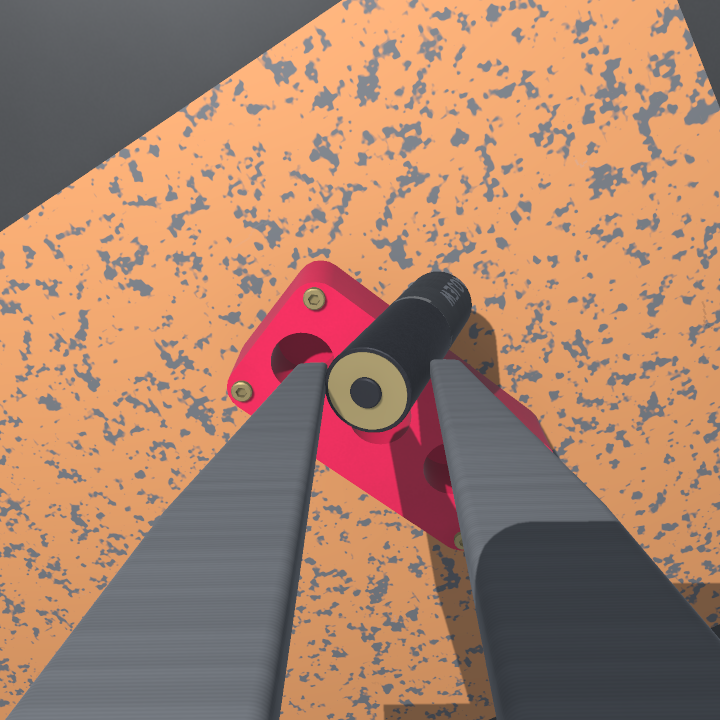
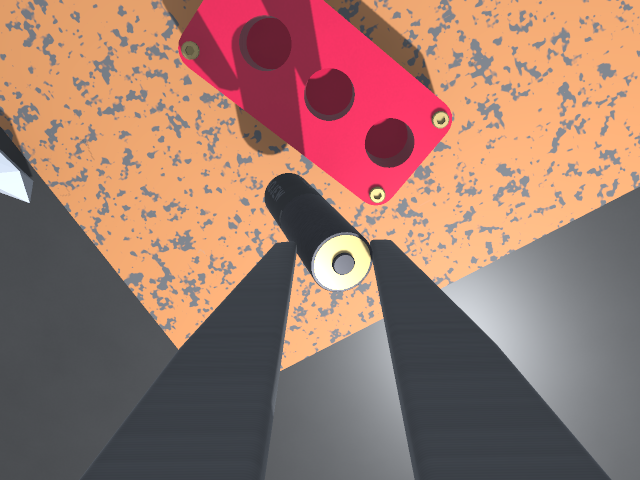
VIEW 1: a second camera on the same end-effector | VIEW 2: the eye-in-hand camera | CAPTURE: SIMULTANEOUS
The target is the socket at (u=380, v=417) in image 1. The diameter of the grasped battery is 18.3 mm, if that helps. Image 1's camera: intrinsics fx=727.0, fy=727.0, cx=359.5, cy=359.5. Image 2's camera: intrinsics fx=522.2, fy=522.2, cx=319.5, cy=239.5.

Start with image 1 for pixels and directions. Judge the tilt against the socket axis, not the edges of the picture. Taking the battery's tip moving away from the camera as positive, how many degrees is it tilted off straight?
4.3°
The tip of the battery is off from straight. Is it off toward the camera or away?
away
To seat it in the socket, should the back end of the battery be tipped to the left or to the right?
right
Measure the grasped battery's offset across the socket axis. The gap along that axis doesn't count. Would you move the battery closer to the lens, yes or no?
No
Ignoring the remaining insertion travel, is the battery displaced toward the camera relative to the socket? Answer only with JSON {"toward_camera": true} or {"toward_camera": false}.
{"toward_camera": true}
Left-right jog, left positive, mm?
21 mm
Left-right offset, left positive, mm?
-21 mm
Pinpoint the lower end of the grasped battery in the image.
(439, 303)
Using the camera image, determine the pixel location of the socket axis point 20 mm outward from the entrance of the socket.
(381, 450)
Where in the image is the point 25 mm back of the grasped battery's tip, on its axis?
(416, 330)
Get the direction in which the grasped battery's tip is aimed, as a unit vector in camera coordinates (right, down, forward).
[0.32, -0.34, 0.89]
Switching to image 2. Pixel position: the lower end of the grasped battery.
(287, 195)
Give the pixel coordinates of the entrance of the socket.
(329, 94)
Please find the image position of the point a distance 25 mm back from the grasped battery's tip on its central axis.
(304, 216)
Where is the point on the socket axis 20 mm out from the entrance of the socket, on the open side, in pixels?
(329, 100)
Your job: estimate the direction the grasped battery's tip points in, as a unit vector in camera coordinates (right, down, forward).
[-0.29, -0.36, 0.89]
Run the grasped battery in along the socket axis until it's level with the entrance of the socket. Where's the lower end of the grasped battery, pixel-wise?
(288, 193)
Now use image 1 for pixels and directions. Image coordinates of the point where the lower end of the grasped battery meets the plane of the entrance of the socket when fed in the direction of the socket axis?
(438, 299)
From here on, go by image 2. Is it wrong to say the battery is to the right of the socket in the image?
Yes
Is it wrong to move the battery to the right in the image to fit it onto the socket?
No
